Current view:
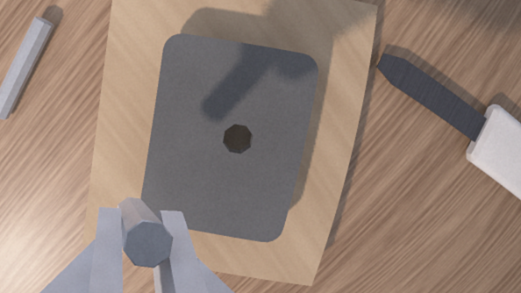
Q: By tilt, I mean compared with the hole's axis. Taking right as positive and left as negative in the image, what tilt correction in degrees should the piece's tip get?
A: 11°
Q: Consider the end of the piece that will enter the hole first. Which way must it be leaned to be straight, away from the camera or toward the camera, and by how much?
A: Toward the camera, 18°
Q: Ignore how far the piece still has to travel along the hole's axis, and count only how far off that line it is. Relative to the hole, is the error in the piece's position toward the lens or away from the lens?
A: Away from the lens
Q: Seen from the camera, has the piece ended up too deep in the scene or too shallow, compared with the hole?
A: Too deep
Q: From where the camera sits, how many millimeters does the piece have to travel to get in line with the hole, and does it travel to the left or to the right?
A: 23.5 mm, to the right
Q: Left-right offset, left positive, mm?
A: 23.5 mm
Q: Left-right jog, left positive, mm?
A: -23.5 mm
